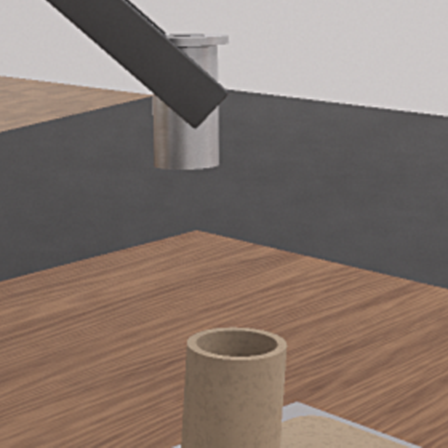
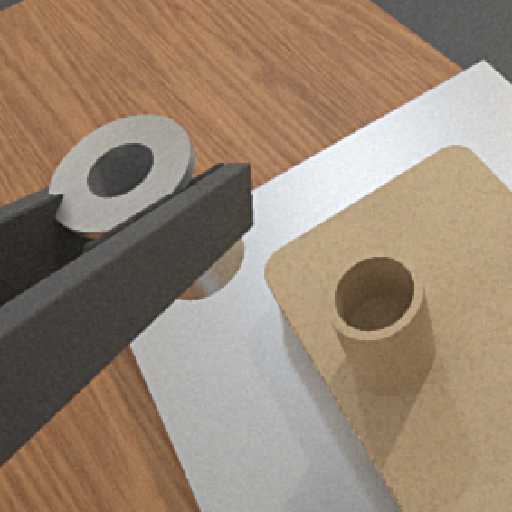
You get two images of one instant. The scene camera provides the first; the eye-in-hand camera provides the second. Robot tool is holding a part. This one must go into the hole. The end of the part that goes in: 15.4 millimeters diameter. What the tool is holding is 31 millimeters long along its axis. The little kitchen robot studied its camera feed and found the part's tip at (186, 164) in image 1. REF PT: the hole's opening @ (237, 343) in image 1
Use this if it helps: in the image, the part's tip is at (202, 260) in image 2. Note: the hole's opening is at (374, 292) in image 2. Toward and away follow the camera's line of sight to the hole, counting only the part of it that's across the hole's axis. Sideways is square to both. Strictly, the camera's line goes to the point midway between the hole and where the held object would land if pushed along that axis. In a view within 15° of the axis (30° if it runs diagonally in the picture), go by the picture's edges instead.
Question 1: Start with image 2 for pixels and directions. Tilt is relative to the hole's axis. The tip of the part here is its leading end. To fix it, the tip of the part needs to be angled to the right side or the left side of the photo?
It needs to be angled to the left side.

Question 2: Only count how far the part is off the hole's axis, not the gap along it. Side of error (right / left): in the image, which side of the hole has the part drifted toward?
Left
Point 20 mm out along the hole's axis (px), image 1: (242, 258)
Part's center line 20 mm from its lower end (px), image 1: (185, 82)
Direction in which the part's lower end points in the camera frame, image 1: [0.00, 1.00, 0.07]
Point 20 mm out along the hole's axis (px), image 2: (360, 248)
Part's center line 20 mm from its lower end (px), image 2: (154, 206)
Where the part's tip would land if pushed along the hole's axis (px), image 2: (255, 342)
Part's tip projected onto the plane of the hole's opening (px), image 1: (178, 310)

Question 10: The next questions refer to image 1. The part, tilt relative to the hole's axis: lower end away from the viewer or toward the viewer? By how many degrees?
3° toward
